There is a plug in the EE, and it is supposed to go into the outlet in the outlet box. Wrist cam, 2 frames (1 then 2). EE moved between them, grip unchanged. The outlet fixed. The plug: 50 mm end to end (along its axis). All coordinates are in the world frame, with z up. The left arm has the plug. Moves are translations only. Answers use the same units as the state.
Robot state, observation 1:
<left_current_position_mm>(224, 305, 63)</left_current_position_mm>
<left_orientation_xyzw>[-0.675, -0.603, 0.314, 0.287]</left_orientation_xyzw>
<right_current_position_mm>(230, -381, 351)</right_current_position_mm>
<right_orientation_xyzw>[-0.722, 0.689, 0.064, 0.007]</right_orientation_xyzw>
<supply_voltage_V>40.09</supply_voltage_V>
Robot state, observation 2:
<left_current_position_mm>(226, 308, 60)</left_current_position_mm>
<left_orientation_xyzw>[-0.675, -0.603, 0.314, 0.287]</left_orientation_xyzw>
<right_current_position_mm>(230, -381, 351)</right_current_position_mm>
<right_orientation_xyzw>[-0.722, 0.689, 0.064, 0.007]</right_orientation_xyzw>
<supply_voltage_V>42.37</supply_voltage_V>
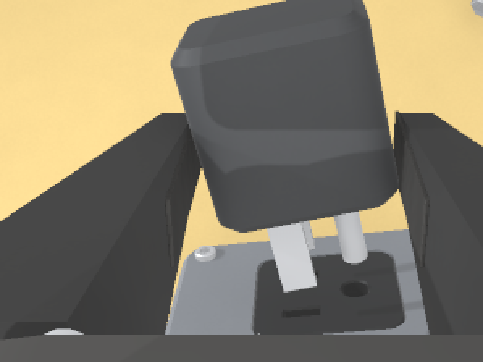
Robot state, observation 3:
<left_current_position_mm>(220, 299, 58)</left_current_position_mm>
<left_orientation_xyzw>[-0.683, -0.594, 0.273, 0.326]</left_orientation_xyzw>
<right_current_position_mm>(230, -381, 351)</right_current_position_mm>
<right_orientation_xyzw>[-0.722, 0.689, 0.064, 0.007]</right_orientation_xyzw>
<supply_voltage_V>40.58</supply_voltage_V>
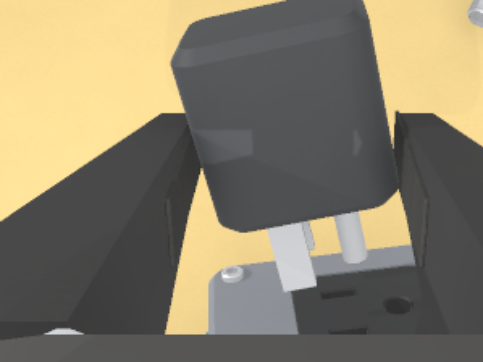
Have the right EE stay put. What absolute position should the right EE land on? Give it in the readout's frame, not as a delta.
(230, -381, 351)
